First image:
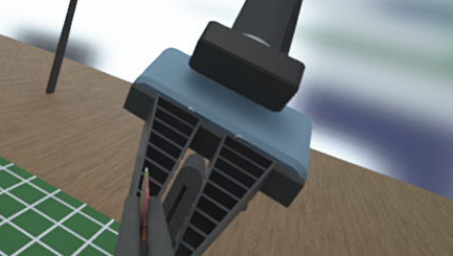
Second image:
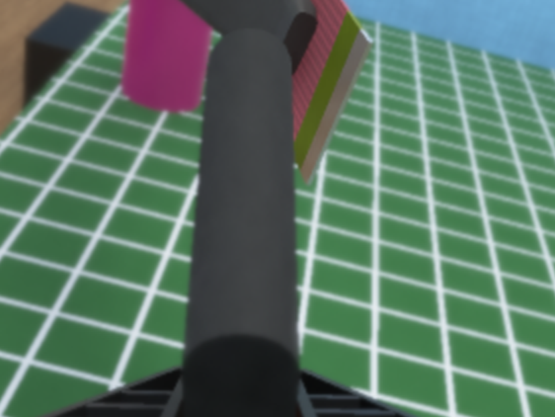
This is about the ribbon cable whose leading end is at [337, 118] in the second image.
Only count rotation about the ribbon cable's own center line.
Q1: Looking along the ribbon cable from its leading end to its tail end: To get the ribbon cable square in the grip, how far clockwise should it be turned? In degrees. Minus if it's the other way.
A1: 9
